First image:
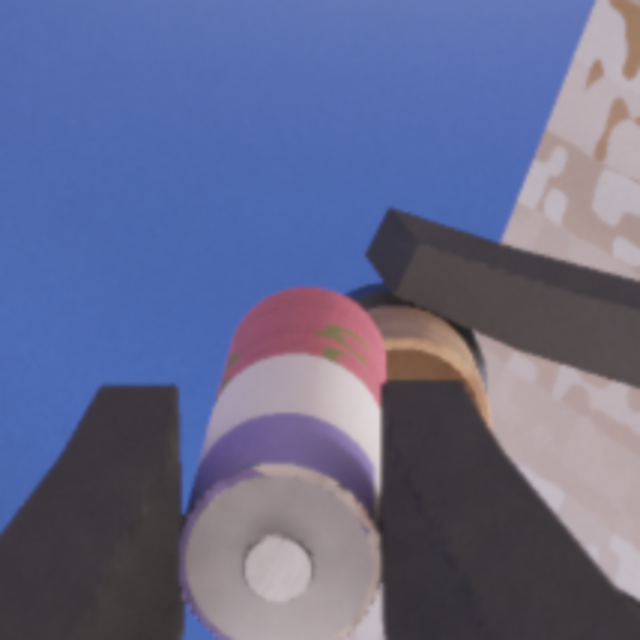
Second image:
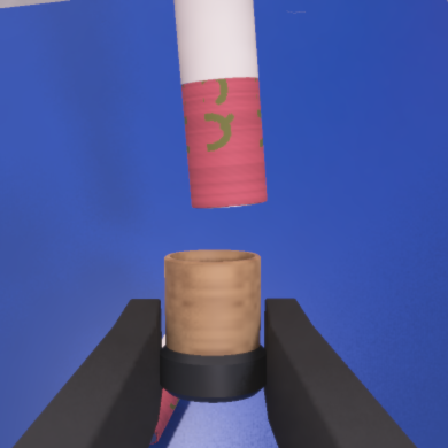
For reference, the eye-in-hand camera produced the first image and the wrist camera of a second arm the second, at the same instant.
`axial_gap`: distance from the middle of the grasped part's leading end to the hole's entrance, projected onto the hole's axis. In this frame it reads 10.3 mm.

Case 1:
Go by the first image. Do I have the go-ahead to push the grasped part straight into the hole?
Not yet. Tilt the grasped part's tail end 2.9° right and 3.5° up in the image, pivoting on its tip. Move the grasped part 11.8 mm right and 10.1 mm down in the image. Then slide it straight in.
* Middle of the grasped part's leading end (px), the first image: (307,362)
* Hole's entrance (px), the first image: (402,425)
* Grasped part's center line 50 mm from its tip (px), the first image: (286,507)
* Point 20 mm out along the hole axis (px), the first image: (412,468)
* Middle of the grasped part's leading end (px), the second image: (229,204)
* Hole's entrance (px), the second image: (212,255)
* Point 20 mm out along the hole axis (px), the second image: (212,166)
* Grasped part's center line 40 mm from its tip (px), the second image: (216,34)
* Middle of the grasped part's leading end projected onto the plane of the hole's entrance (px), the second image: (229,247)
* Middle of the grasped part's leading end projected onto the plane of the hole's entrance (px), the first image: (306,344)
